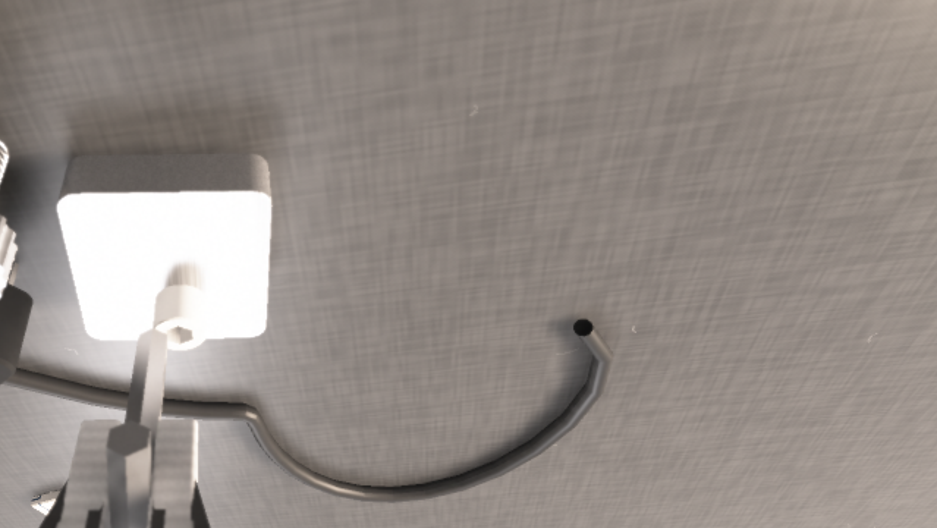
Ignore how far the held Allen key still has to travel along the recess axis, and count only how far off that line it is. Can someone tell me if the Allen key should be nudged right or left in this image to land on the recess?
It should be nudged right.

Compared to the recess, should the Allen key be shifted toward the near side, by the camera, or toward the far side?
Toward the far side, 8.6 mm.

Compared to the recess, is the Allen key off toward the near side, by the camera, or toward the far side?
Toward the near side, 8.6 mm.

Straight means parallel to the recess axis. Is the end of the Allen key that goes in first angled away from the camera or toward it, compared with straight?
away
